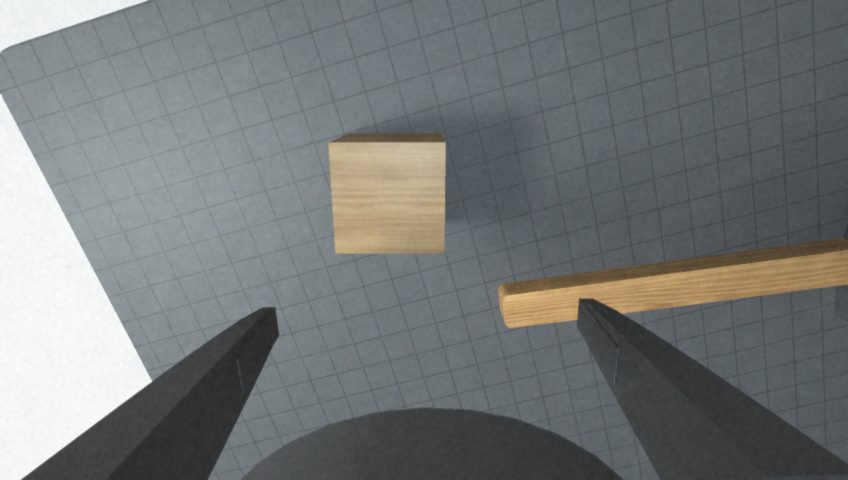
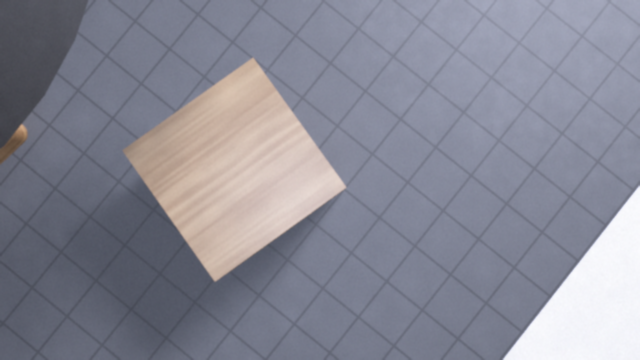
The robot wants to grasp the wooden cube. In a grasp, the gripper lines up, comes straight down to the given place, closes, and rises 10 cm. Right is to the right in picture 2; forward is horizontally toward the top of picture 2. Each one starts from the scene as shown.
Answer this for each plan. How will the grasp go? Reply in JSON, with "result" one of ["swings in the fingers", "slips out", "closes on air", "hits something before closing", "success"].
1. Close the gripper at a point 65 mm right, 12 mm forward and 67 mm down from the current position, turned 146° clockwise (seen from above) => {"result": "hits something before closing"}
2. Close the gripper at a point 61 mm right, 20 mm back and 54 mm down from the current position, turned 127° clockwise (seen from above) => {"result": "slips out"}
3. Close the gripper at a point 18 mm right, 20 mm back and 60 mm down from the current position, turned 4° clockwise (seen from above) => {"result": "success"}
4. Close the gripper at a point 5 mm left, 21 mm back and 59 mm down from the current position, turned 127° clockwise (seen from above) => {"result": "slips out"}
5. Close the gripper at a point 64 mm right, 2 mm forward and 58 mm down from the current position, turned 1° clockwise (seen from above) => {"result": "hits something before closing"}
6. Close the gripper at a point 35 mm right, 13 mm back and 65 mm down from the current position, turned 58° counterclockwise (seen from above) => {"result": "success"}
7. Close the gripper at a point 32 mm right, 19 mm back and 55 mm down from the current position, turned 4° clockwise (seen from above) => {"result": "success"}
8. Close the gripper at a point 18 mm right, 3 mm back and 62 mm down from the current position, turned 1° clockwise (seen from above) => {"result": "success"}
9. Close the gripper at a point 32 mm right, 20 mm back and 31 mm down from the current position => {"result": "closes on air"}
